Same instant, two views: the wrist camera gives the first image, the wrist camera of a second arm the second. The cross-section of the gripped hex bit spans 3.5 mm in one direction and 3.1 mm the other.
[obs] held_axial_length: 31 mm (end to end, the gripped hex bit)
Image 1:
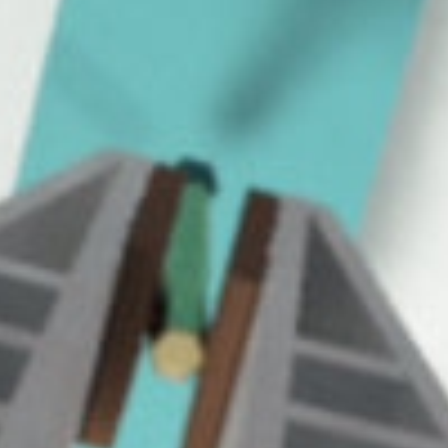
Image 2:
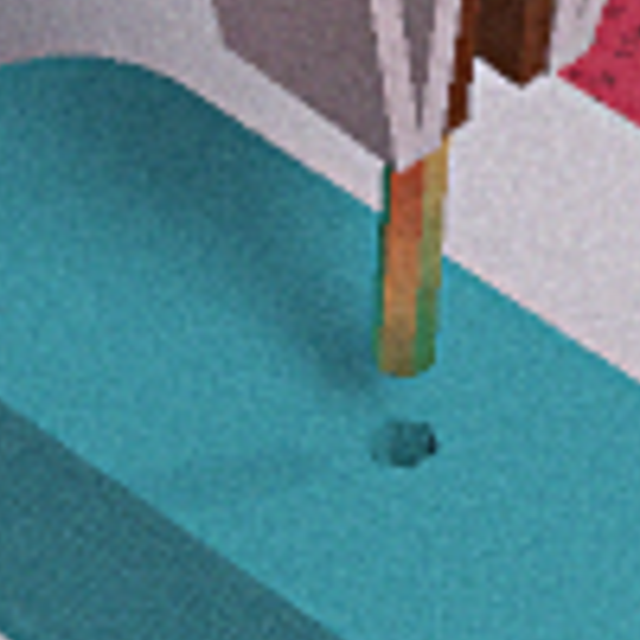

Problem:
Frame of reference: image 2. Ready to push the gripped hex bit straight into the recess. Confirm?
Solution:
Not yet. Tilt the gripped hex bit's back end 3° to the left and 3° nearer to the camera, pivoting on its tip. Then slide it straight in.
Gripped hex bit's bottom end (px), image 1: (187, 203)
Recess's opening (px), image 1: (191, 183)
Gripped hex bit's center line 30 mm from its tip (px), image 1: (177, 348)
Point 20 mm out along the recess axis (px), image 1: (166, 260)
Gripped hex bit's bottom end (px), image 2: (402, 361)
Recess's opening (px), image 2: (401, 443)
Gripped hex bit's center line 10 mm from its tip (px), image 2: (412, 215)
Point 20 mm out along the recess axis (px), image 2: (401, 162)
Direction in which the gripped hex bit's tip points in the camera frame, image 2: [-0.09, 0.79, 0.61]
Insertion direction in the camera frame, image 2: [-0.04, 0.76, 0.65]
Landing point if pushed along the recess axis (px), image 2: (402, 441)
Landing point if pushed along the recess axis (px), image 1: (194, 183)
